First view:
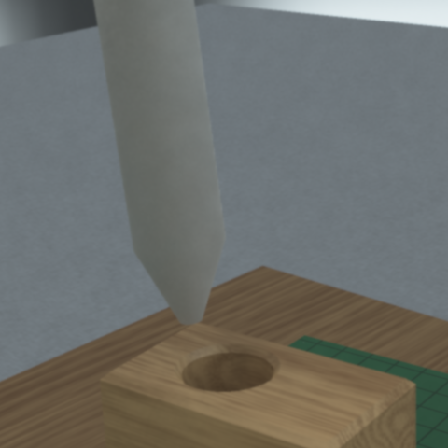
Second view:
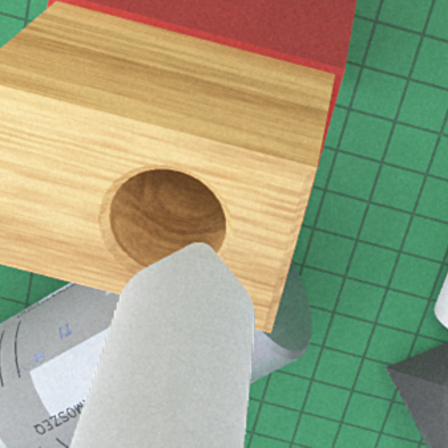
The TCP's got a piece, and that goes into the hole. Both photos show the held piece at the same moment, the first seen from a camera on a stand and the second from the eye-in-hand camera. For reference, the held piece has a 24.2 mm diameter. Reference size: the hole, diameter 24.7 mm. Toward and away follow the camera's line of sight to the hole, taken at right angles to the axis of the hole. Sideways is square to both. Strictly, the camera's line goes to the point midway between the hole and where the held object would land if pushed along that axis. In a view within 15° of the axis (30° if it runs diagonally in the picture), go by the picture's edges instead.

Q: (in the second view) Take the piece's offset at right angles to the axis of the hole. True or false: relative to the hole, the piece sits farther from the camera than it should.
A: False
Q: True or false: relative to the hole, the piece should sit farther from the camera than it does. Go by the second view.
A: True
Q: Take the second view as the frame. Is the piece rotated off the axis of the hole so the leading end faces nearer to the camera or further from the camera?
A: Further
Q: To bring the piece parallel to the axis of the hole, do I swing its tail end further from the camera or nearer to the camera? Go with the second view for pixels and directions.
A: Further
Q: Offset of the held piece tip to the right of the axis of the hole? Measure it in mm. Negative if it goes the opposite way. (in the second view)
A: 8.5
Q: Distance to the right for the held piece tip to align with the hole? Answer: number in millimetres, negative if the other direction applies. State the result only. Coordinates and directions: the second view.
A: -8.5
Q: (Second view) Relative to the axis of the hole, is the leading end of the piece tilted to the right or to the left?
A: Left
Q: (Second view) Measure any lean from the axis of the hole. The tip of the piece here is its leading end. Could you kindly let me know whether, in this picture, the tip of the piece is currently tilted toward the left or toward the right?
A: The tip is tilted toward the left.
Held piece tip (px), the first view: [190, 320]
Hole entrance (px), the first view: [227, 366]
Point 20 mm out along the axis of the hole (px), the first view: [223, 297]
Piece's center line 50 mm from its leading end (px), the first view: [164, 137]
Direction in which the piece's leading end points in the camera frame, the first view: [0.13, 0.95, 0.28]
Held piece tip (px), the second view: [199, 255]
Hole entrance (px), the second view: [165, 226]
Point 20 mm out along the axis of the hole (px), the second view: [142, 277]
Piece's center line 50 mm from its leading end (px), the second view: [163, 425]
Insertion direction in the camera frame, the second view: [0.07, -0.39, 0.92]
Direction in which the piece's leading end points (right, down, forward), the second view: [-0.01, -0.39, 0.92]
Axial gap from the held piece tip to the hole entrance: 12.7 mm
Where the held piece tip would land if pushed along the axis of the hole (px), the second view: [211, 224]
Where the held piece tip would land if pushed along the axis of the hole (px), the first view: [193, 363]
